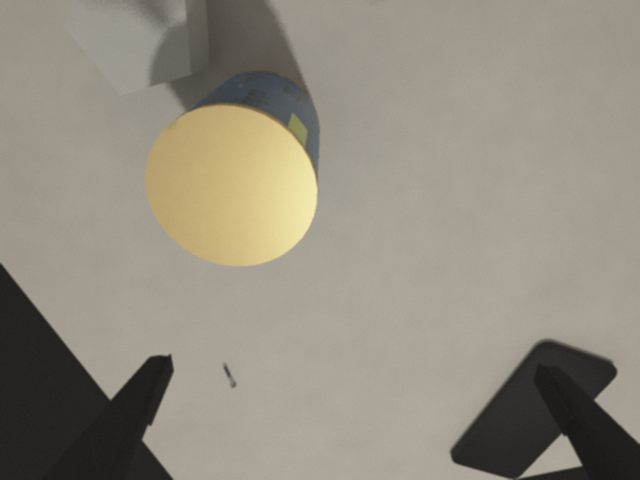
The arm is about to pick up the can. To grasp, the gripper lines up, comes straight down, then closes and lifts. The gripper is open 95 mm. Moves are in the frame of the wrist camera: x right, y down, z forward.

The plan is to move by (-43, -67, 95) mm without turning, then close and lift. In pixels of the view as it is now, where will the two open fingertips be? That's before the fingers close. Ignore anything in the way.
(148, 166) and (347, 172)

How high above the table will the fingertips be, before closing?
86 mm

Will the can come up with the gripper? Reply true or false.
true

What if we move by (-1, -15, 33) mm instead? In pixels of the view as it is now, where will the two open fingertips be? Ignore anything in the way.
(202, 290) and (484, 298)

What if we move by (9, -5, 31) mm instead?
(232, 322) and (518, 330)
